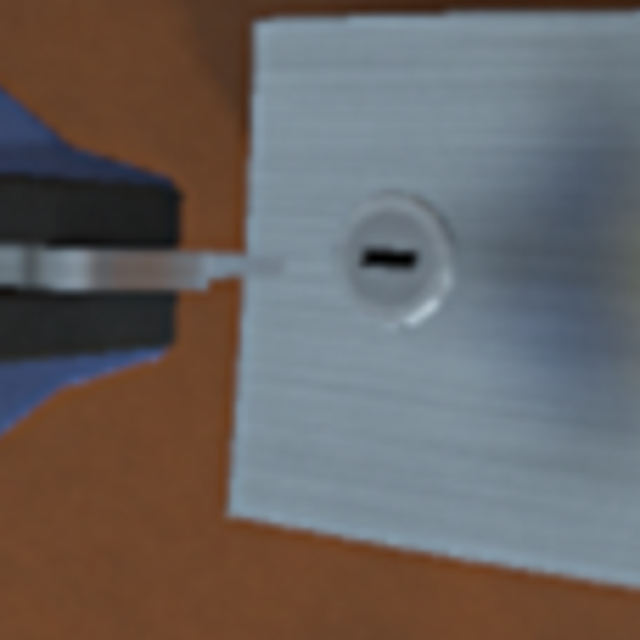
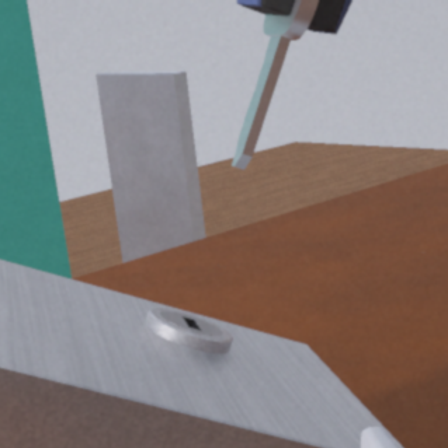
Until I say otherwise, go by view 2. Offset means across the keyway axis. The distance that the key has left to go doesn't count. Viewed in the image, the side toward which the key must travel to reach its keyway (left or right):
Right
